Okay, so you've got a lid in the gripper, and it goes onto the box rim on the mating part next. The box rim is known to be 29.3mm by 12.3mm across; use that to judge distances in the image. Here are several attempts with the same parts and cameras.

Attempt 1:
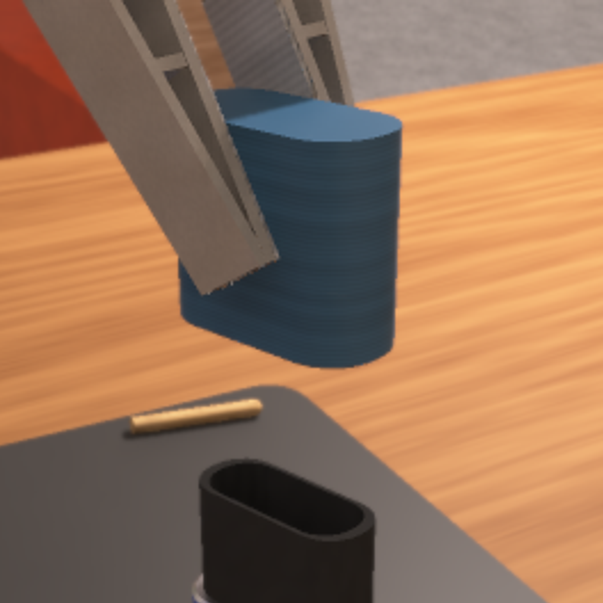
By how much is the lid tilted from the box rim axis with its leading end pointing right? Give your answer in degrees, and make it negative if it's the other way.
0.0

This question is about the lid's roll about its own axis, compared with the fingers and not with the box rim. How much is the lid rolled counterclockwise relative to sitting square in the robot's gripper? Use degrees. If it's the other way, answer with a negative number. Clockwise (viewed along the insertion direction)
0.0

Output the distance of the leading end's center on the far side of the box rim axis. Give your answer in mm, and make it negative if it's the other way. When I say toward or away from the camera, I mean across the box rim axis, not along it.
0.0

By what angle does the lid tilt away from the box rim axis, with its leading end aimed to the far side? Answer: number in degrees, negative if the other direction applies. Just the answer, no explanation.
0.0

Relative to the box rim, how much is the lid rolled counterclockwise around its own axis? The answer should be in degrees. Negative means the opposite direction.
0.0
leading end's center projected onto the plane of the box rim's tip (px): (284, 497)
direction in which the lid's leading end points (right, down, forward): [0.03, 0.86, 0.51]
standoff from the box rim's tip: 25.5 mm

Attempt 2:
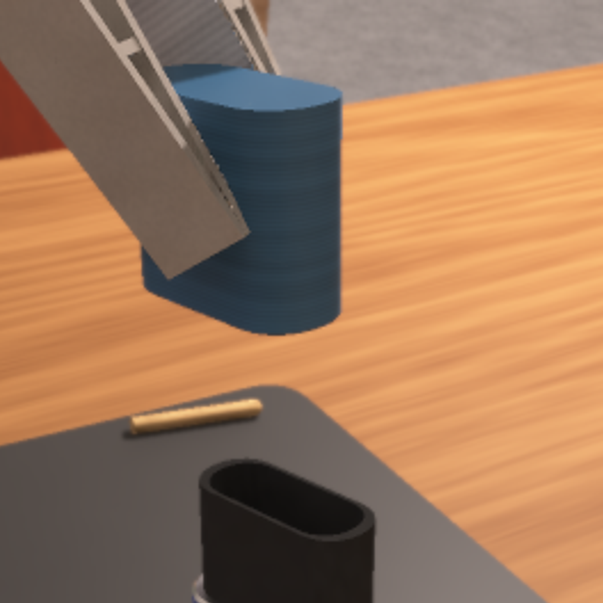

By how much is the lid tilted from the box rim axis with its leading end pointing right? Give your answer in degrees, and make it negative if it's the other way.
0.6

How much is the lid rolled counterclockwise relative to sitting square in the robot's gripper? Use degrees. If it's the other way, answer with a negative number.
-26.9

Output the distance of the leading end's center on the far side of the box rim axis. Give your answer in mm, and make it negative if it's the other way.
6.4

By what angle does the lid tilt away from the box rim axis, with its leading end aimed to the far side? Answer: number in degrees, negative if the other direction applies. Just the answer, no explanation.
-0.6

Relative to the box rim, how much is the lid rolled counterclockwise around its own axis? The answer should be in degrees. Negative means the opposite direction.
-4.5
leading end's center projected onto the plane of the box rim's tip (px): (242, 477)
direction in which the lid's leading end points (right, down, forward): [0.04, 0.86, 0.50]
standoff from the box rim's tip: 27.5 mm

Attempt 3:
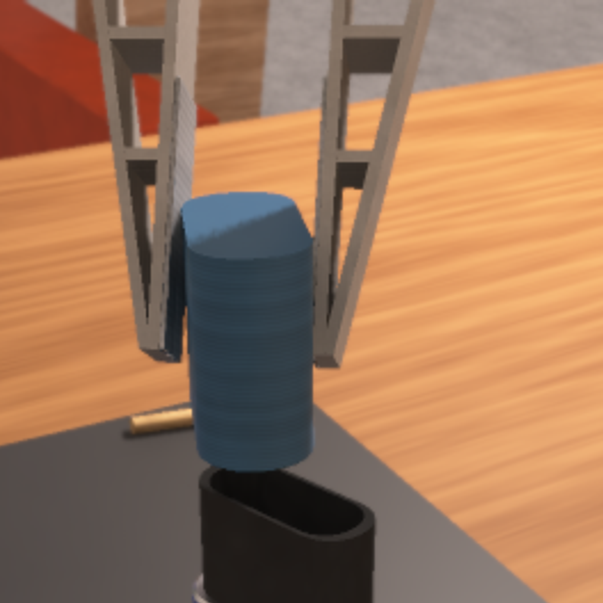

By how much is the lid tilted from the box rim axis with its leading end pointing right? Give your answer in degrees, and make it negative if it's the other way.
0.5

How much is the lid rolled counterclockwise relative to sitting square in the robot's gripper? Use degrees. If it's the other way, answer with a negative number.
13.7

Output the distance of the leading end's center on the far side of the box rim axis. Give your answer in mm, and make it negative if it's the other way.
1.1

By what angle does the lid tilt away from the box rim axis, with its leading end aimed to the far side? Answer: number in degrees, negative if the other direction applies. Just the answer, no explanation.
-2.6

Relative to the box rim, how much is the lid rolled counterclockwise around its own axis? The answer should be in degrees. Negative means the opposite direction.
-39.7
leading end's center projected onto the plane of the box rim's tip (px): (250, 494)
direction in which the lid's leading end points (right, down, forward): [0.04, 0.88, 0.47]
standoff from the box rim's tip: 11.2 mm

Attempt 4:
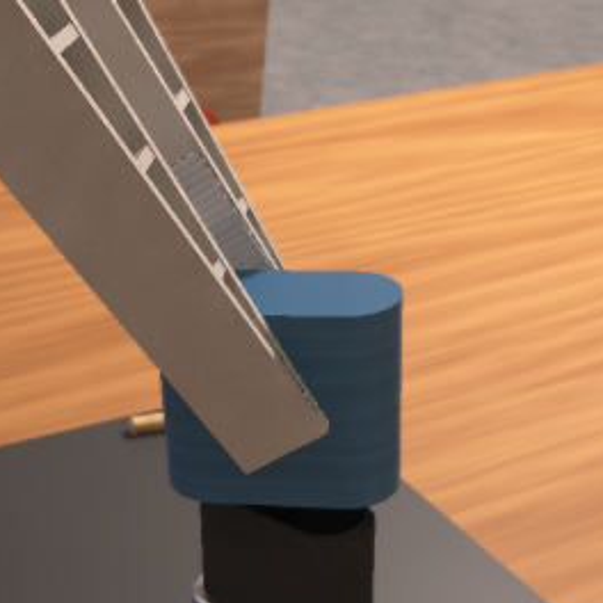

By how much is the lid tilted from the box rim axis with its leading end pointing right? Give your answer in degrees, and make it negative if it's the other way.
1.6

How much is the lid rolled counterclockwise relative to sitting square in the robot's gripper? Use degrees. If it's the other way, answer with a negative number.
-3.5

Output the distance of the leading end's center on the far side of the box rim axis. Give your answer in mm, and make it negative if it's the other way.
0.3

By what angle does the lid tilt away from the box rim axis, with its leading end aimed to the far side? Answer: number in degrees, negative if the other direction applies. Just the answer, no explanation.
1.5

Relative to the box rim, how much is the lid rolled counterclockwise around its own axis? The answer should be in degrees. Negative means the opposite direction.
35.4
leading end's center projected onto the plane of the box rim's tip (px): (283, 496)
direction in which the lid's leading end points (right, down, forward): [0.06, 0.85, 0.53]
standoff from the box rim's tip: 2.8 mm

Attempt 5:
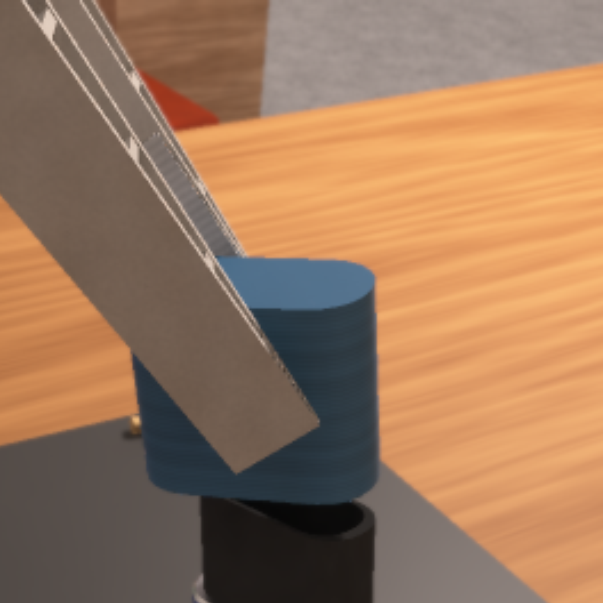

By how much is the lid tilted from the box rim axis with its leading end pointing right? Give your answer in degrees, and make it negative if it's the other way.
3.3

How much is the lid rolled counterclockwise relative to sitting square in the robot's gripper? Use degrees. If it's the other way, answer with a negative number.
-18.9

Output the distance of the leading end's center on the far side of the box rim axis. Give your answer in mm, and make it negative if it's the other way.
-3.2

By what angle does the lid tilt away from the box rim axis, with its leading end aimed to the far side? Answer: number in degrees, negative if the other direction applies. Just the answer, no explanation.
3.2

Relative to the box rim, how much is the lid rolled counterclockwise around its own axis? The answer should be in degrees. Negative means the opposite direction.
29.9
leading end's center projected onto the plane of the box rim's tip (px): (262, 508)
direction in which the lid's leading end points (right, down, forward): [0.09, 0.83, 0.55]
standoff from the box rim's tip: 5.9 mm

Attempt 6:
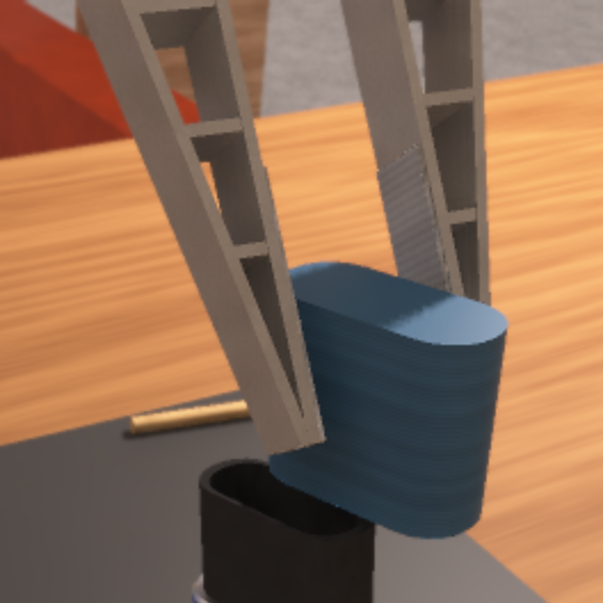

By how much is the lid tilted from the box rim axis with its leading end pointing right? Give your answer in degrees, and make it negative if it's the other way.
-2.9

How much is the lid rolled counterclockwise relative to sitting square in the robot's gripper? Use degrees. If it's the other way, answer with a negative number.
26.3

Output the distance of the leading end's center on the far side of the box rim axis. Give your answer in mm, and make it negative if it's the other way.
-0.2

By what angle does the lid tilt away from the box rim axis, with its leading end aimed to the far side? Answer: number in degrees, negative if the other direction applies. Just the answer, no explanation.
1.6

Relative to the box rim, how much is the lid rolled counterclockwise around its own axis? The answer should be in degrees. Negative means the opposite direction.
5.1
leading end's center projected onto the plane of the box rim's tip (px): (371, 499)
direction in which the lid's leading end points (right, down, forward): [-0.02, 0.84, 0.54]
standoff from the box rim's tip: 1.8 mm

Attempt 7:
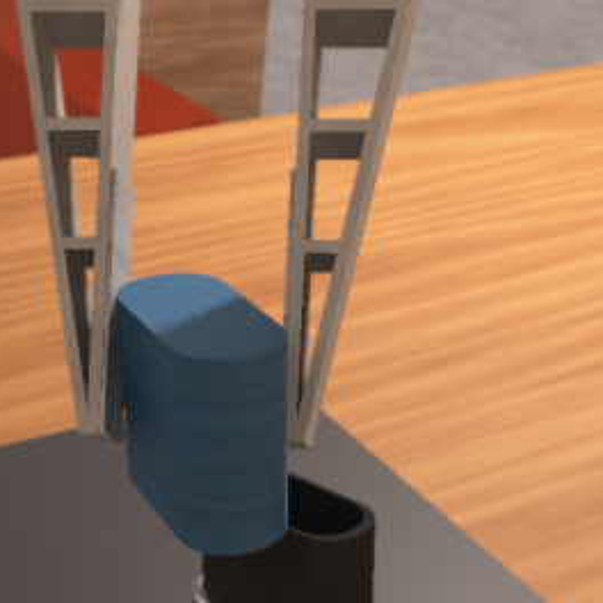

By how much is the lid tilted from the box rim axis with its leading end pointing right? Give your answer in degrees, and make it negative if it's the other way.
0.0

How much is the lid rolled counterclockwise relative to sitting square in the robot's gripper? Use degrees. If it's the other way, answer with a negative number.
31.3

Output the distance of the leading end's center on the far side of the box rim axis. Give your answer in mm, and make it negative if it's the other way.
-0.5

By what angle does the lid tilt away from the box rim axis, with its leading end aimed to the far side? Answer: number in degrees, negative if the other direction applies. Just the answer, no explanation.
0.0

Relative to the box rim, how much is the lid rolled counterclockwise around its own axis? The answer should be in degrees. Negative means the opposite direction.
-20.5
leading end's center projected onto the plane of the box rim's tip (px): (205, 500)
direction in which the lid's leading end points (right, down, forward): [0.03, 0.86, 0.51]
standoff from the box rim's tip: 0.1 mm

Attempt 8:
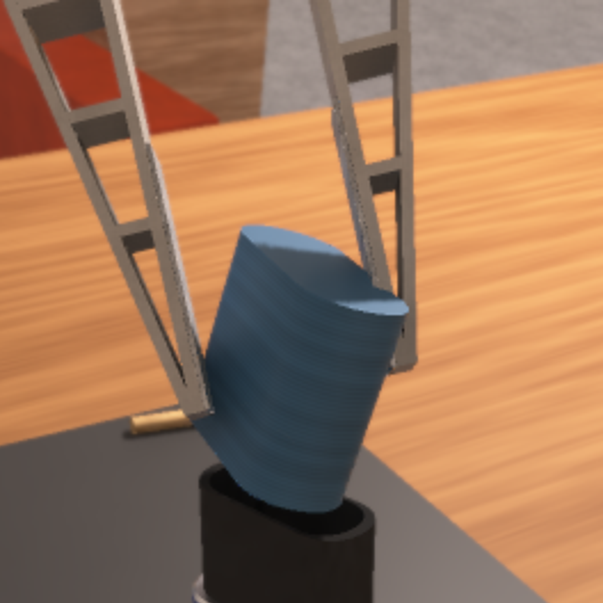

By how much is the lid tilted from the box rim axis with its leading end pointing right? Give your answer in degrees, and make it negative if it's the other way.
-17.1

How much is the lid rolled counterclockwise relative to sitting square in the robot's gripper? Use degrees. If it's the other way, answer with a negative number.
19.1

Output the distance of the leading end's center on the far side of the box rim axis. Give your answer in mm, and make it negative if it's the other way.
0.6

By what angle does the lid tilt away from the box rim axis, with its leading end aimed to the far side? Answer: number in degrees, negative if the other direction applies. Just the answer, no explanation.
-4.5

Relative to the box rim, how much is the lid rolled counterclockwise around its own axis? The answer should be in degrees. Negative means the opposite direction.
-23.3
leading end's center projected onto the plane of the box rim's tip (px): (262, 495)
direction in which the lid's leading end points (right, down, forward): [-0.27, 0.86, 0.43]
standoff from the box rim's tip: 6.2 mm
